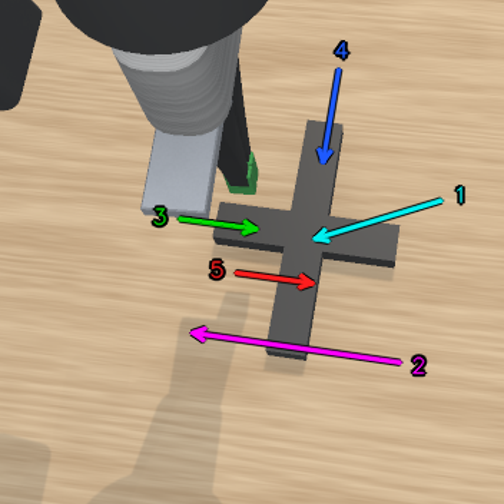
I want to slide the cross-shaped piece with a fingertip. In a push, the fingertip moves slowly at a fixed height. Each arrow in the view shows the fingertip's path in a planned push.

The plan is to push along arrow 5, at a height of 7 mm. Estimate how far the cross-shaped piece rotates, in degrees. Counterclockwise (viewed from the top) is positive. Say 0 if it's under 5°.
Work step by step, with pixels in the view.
The push goes from [236, 272] to [311, 283].
In the view, it goes mostly right.
The center of mass is at [306, 234].
The push's line passes below the center of mass.
Pushing right, below the center of mass, turns it counterclockwise.
Answer: 20
